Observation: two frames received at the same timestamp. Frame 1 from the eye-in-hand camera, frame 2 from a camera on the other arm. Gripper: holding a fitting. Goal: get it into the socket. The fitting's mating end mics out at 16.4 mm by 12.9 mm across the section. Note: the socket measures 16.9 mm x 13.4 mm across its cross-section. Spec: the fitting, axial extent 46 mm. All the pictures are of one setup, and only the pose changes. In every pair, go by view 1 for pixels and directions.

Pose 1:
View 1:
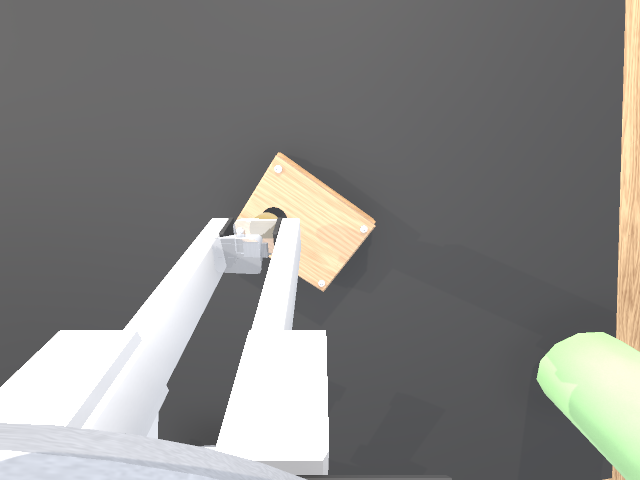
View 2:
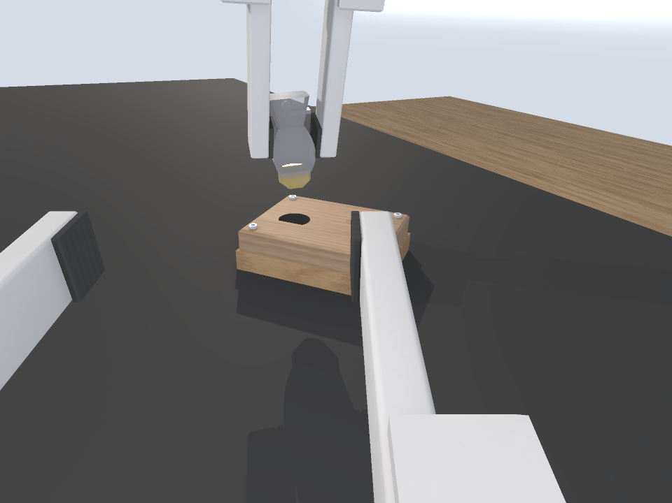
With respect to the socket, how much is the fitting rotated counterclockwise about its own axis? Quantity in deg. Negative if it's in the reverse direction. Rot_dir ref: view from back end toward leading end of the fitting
+35
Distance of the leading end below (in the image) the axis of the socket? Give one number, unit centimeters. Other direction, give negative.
-0.1
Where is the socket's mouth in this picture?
(274, 220)
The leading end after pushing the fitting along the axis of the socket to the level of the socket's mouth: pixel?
(275, 218)
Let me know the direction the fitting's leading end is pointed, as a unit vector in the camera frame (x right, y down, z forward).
[0.11, -0.32, 0.94]

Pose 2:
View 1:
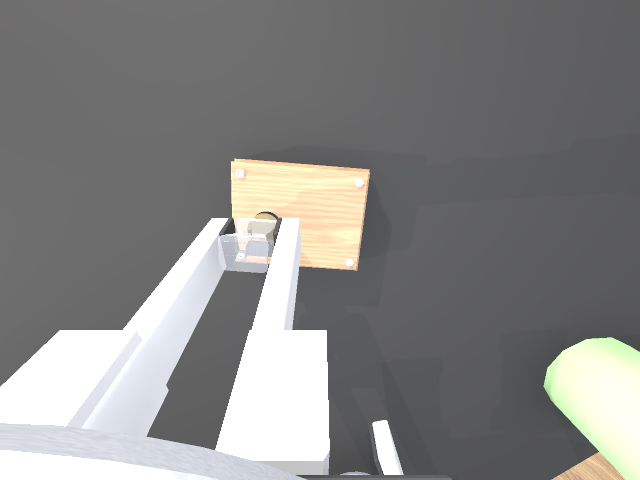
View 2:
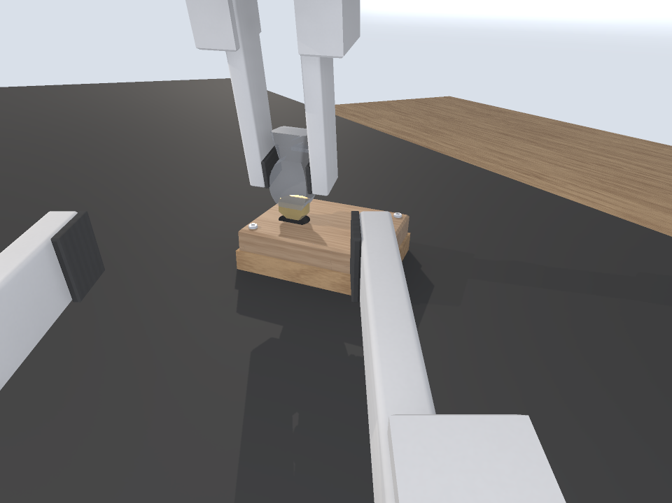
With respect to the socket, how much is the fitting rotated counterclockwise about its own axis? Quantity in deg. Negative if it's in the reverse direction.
0
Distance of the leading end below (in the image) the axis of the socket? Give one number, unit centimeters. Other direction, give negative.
0.0
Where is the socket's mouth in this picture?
(266, 226)
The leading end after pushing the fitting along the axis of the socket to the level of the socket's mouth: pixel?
(266, 225)
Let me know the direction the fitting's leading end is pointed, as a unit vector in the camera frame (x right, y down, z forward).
[0.00, -0.29, 0.96]

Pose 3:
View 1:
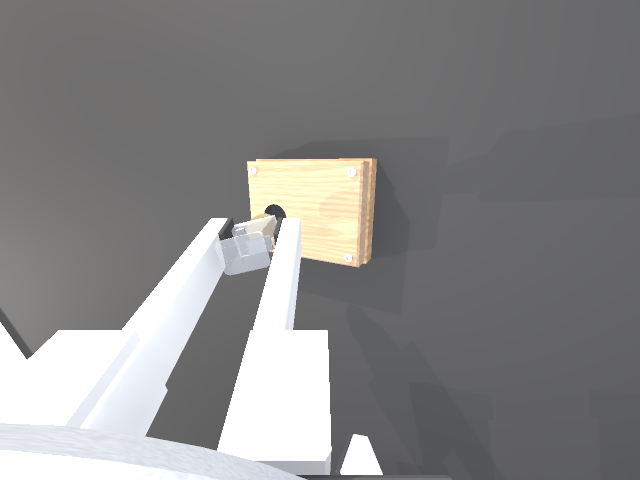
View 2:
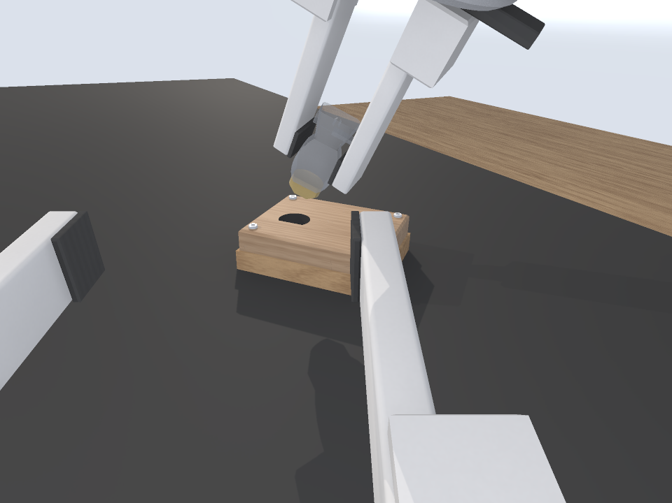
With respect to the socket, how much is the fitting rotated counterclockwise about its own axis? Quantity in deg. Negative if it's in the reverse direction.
+14
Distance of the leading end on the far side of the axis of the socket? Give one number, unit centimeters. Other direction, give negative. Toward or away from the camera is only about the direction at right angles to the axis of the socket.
-0.4
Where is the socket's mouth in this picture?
(275, 217)
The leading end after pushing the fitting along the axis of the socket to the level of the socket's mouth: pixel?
(281, 220)
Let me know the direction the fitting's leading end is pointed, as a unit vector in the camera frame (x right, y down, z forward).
[0.00, -0.29, 0.96]

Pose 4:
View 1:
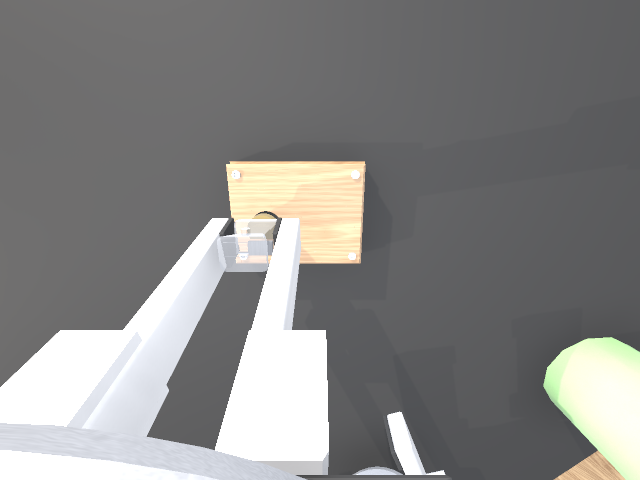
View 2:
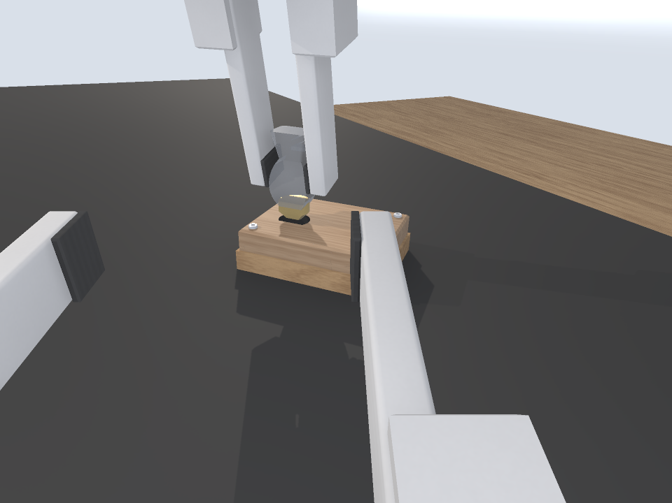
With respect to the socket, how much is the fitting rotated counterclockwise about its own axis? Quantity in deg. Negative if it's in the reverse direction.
0
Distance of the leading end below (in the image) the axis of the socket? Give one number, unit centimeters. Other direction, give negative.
0.0
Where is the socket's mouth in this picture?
(266, 225)
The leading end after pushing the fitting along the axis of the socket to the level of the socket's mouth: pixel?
(266, 225)
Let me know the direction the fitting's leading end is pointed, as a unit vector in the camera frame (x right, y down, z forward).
[0.00, -0.29, 0.96]

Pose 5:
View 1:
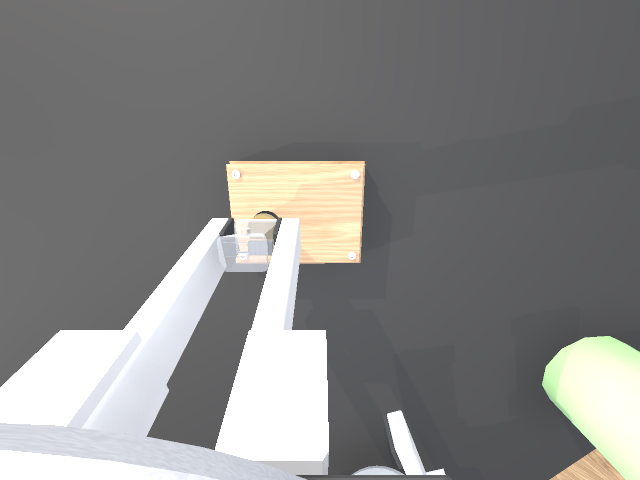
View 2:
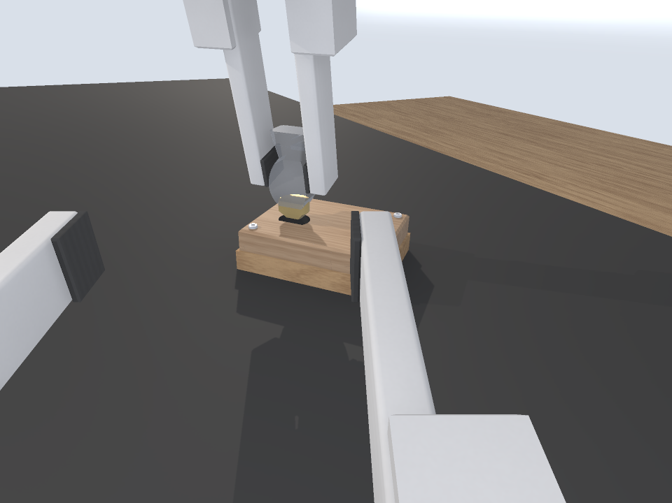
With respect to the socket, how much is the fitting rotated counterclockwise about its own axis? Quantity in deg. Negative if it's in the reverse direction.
0
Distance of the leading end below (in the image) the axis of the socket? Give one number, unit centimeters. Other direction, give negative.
0.0
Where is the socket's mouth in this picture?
(266, 225)
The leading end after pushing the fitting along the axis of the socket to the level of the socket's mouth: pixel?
(266, 225)
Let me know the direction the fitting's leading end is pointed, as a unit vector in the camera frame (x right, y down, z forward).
[0.00, -0.29, 0.96]

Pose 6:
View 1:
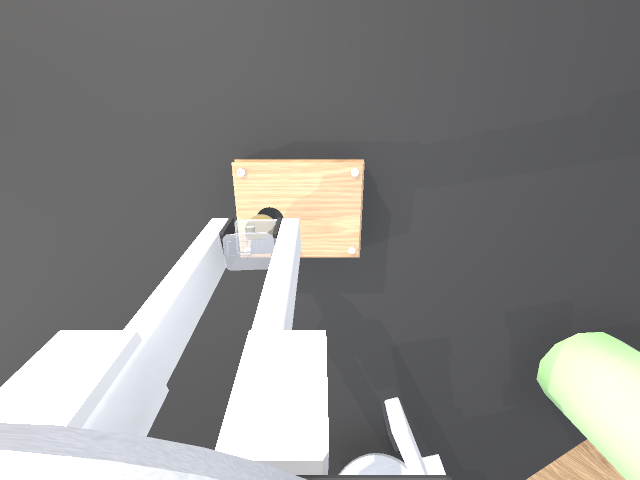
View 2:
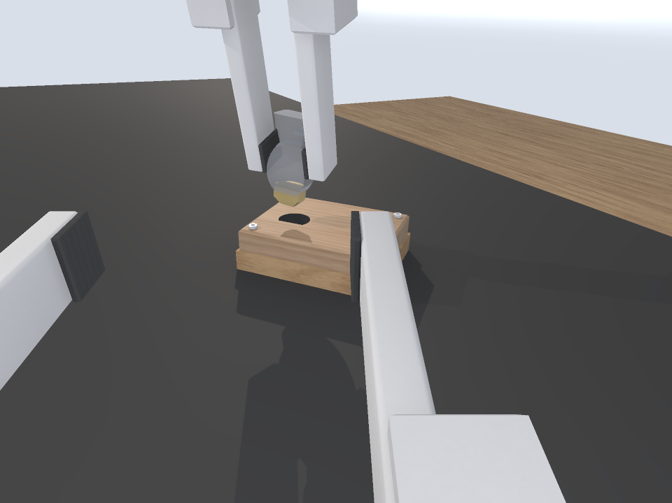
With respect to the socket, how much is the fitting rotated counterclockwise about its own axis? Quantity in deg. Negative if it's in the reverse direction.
0
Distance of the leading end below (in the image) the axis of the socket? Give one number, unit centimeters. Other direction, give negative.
+0.1
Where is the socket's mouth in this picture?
(270, 221)
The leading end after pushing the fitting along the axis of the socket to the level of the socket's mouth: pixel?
(266, 223)
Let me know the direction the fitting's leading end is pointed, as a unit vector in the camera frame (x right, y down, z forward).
[-0.09, -0.26, 0.96]
